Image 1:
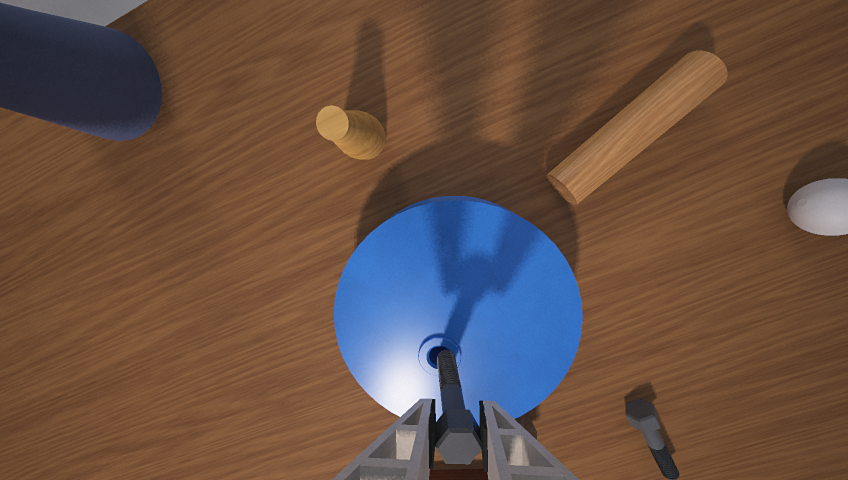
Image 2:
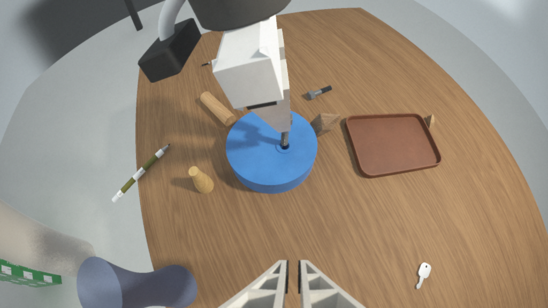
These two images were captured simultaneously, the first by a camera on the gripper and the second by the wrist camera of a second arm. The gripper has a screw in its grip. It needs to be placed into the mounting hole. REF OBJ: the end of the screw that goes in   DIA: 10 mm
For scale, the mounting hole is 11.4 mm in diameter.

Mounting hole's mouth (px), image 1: (439, 357)
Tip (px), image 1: (446, 357)
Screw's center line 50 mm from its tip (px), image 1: (458, 442)
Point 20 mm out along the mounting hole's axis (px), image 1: (438, 382)
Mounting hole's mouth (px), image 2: (284, 145)
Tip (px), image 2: (284, 143)
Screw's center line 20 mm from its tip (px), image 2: (284, 133)
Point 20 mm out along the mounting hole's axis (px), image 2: (284, 137)
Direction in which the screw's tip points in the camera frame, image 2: [-0.01, 0.58, 0.82]
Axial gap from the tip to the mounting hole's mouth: 0.6 mm
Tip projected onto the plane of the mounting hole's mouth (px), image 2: (284, 143)
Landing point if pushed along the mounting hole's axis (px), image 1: (446, 357)
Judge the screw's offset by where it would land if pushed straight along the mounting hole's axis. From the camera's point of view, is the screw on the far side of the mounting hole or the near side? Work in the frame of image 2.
The far side
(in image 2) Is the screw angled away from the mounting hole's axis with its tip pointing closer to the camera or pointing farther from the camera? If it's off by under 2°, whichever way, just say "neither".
Closer
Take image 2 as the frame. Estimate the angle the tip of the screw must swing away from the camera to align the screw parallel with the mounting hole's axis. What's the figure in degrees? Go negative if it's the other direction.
5
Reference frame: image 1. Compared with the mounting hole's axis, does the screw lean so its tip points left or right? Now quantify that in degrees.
Left, 5°
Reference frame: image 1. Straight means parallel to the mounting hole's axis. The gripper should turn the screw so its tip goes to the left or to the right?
So the tip goes to the right.
